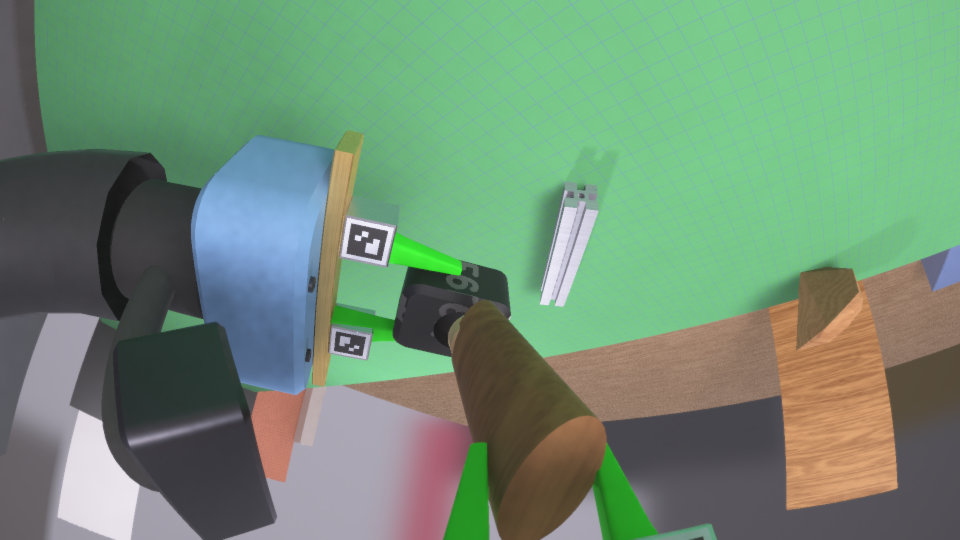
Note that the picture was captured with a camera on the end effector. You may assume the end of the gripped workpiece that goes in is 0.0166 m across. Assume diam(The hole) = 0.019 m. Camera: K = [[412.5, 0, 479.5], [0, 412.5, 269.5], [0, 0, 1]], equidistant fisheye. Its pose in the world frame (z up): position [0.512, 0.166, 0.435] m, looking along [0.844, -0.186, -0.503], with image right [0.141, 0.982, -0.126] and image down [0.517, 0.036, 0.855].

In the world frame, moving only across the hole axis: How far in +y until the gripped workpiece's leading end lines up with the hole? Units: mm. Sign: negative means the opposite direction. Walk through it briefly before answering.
Move right ≈ -3.7 mm, along [0.18, 0.98, -0.12]
Move away from the camera ≈ 8.0 mm, along [0.91, -0.12, 0.39]
y: -3.7 × 0.98 + 8.0 × -0.12 = -4.6 mm
So: -4.6
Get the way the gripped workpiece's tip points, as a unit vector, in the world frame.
[0.59, -0.41, -0.70]
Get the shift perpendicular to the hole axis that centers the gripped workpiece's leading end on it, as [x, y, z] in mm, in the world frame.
[6.6, -4.6, 3.6]
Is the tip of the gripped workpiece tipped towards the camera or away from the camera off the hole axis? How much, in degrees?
Away, 19 degrees
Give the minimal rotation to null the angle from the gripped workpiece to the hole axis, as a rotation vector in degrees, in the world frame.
[15, 16, 3]
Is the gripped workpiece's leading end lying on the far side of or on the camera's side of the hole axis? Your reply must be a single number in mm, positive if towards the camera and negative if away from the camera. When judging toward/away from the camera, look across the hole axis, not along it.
8.0
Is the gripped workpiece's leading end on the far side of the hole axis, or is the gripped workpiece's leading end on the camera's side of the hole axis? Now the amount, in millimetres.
Camera's side, 8.0 mm
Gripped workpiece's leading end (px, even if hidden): x=470, y=330
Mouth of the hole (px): x=459, y=331
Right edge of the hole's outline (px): x=486, y=332
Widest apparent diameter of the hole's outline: 53 px
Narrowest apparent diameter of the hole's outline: 37 px
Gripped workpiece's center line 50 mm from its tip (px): x=517, y=425
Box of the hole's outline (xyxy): [433, 312, 486, 349]
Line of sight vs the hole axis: 45 degrees
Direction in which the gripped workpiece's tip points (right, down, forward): [-0.23, -0.31, 0.92]
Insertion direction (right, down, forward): [-0.01, -0.60, 0.80]
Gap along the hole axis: 7.3 mm
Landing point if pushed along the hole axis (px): x=470, y=315
